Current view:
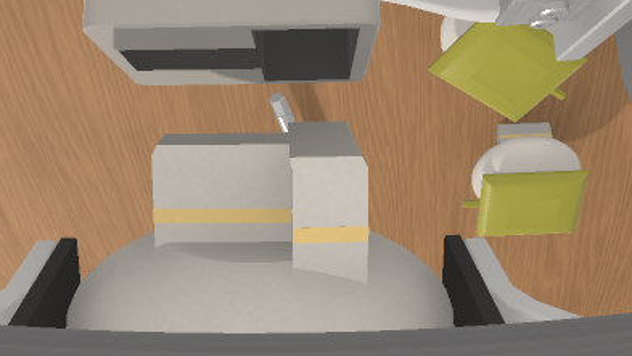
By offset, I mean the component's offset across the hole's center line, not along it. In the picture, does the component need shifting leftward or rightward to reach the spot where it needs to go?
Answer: It needs shifting leftward.
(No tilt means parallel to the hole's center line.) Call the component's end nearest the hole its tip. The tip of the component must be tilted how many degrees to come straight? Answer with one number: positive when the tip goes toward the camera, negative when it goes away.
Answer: -17.9°
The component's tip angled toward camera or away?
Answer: toward
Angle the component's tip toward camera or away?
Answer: away
